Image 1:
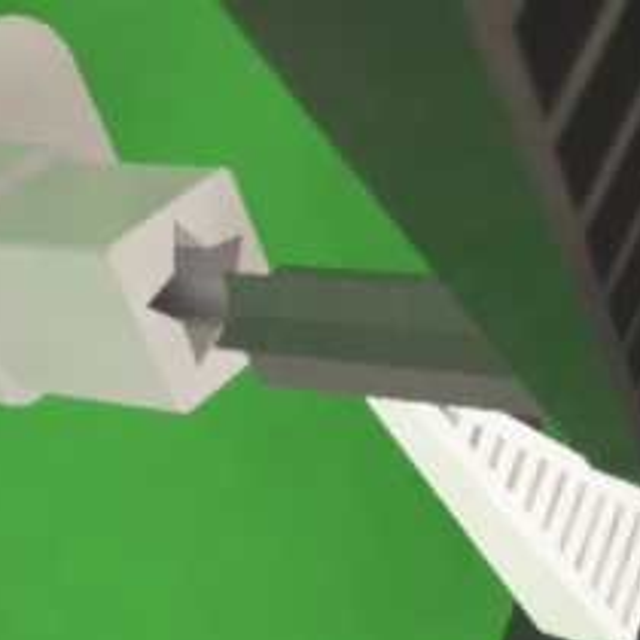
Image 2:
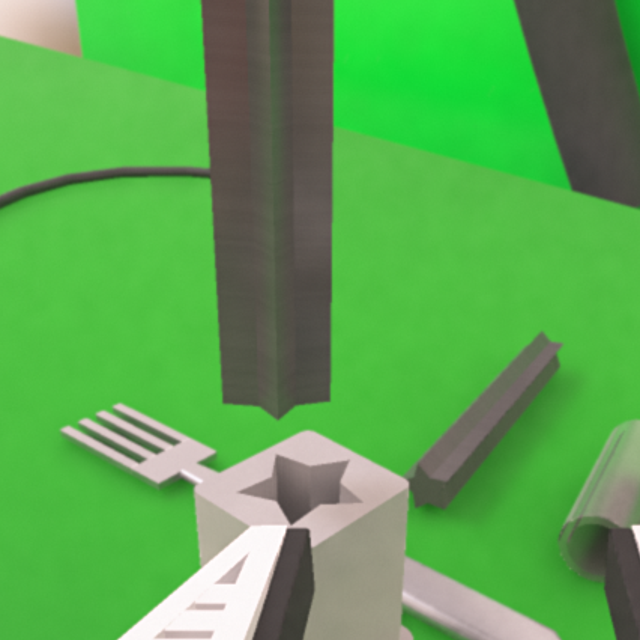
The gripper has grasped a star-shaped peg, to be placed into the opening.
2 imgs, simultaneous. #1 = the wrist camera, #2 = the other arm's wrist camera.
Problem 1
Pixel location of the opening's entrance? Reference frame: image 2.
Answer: (303, 485)
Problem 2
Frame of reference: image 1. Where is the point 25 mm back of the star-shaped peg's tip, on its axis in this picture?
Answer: (426, 335)
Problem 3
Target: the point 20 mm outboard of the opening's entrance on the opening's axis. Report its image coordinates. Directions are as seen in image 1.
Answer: (334, 303)
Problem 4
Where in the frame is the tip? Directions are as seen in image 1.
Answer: (256, 321)
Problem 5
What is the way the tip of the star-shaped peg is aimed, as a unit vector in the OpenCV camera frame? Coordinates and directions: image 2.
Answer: [-0.08, 0.88, 0.46]
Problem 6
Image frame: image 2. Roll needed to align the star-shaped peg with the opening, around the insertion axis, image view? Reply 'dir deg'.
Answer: cw 13
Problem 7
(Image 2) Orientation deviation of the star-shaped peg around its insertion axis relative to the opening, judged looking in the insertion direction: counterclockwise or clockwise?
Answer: counterclockwise
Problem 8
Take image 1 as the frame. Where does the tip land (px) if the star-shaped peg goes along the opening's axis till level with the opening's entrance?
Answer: (179, 312)
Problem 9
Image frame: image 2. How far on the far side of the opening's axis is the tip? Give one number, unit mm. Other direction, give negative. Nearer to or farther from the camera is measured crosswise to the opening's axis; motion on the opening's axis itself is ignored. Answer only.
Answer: 3.1
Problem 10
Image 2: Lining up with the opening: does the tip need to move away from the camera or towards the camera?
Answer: Towards
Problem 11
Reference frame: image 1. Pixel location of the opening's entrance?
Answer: (204, 291)
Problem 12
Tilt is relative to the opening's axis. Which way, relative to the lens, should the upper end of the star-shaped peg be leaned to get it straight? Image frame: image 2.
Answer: Toward the lens
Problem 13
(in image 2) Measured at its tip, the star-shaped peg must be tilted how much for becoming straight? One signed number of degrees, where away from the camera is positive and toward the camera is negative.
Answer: +2°
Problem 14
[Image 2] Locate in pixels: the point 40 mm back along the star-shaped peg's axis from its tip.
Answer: (269, 61)
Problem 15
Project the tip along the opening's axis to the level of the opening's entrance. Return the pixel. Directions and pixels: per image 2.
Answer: (279, 473)
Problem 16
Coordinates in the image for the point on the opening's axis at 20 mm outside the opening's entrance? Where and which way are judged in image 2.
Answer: (301, 350)
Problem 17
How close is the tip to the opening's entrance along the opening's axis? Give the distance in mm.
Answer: 12.1 mm
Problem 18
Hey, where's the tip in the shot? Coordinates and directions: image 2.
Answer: (277, 395)
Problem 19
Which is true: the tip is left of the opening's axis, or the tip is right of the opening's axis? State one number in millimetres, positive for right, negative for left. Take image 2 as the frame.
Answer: -3.2
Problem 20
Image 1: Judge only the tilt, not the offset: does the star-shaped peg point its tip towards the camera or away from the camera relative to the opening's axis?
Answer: Away
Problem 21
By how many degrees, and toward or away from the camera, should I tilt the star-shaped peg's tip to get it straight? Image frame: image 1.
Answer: 2 degrees, toward the camera.
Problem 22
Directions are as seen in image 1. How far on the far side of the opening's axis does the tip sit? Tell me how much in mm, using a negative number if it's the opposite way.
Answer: -3.5
